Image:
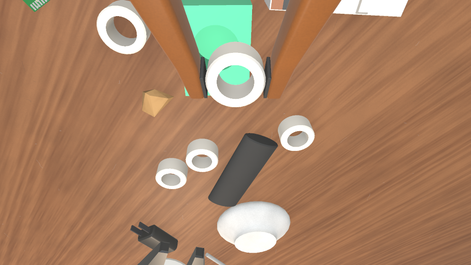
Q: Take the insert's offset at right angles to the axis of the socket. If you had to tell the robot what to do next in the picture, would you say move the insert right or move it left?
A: I'd say move it left.

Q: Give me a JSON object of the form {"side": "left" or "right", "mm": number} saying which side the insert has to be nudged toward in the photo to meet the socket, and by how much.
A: {"side": "left", "mm": 11.0}

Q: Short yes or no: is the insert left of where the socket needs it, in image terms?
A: No

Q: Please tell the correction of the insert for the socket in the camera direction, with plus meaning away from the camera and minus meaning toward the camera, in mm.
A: +3.2 mm

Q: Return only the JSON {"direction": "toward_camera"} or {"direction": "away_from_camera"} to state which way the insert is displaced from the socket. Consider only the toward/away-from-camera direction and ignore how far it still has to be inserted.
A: {"direction": "toward_camera"}
